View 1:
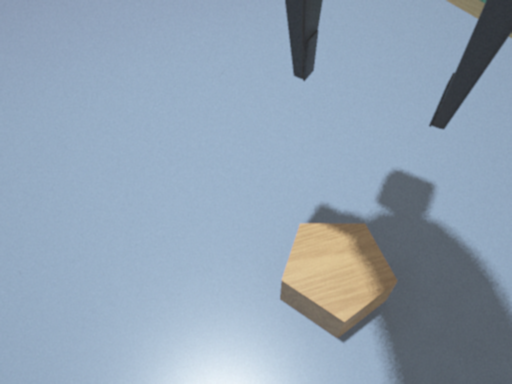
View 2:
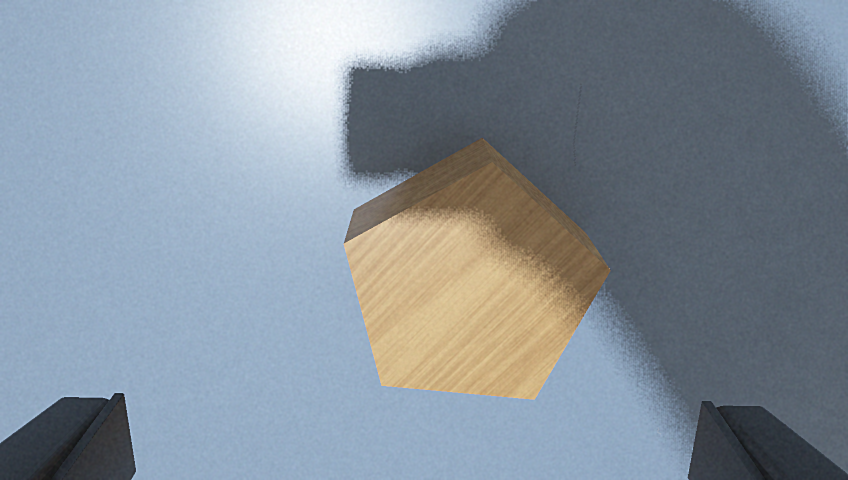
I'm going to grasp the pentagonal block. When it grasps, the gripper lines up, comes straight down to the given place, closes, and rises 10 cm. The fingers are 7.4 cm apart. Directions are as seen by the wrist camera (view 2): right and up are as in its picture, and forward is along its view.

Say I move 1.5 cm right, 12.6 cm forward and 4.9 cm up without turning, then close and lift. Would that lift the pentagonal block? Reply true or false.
false

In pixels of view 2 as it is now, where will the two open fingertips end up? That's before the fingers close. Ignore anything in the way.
[349, 162] and [584, 166]
